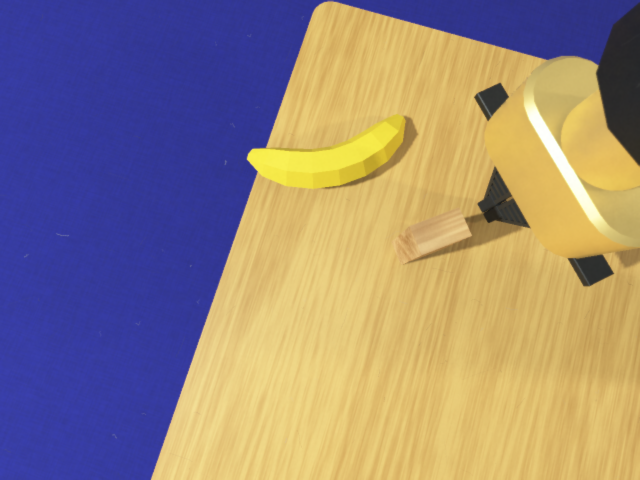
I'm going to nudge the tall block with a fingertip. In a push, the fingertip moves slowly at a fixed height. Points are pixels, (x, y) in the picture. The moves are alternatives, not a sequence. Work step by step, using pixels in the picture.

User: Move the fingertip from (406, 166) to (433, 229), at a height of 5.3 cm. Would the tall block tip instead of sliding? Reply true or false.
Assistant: Center of mass: (426, 239)
The push is 5.3 cm up, and the edge of the base is 1.0 cm past the center of mass.
Tipping takes table friction over about 0.2, and most tables have more.
Answer: true

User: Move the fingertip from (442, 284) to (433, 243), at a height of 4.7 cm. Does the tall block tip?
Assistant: Center of mass: (426, 239)
The push is 4.7 cm up, and the edge of the base is 1.0 cm past the center of mass.
Tipping takes table friction over about 0.2, and most tables have more.
Answer: Yes.
